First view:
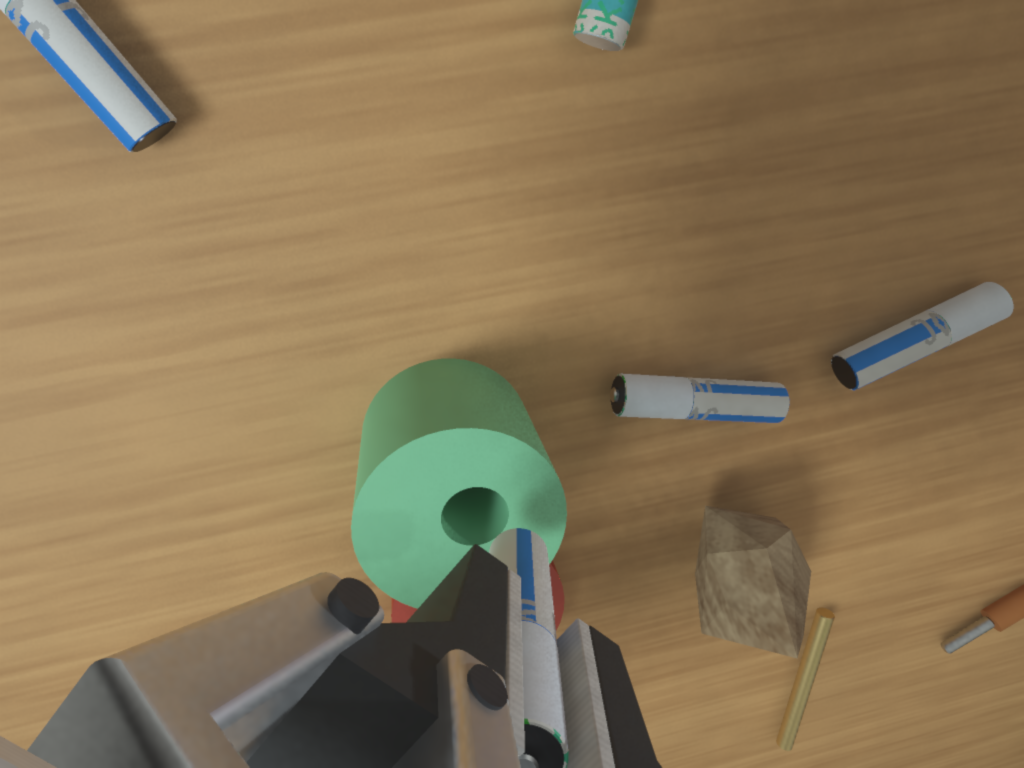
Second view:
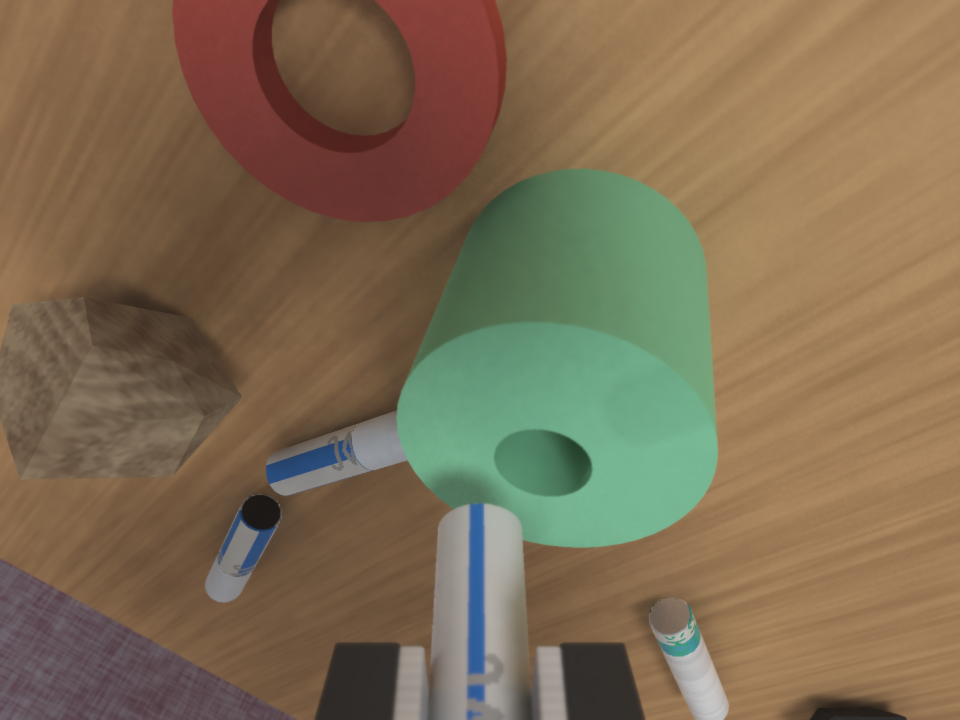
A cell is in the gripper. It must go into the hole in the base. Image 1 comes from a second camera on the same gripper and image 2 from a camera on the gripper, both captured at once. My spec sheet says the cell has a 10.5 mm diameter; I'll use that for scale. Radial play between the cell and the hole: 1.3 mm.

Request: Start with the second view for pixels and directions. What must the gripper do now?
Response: Tilt the cell's rear end 11° left and 3° away from the camera, pivoting on its tip. Move the cell 6 mm right and 3 mm towards the camera. Then push it straight in.
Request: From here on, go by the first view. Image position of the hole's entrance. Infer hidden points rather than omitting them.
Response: (475, 516)
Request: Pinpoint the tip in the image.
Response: (518, 553)
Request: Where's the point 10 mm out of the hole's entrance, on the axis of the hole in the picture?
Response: (481, 548)
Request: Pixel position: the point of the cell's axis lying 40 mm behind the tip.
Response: (521, 731)
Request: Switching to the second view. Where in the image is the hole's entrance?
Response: (542, 464)
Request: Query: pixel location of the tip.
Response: (479, 528)
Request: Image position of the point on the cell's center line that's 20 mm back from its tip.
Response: (479, 684)
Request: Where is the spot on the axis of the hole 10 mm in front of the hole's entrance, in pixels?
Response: (531, 525)
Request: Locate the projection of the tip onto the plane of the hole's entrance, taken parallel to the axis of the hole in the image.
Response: (494, 469)
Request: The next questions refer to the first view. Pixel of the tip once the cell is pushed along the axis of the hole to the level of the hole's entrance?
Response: (509, 522)
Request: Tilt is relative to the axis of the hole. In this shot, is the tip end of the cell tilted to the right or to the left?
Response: It's tilted to the right.
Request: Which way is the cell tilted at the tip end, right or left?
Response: Right
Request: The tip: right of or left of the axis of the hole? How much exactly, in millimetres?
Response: right, 6 mm
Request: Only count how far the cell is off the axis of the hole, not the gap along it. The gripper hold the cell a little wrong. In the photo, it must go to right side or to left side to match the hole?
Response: Left side
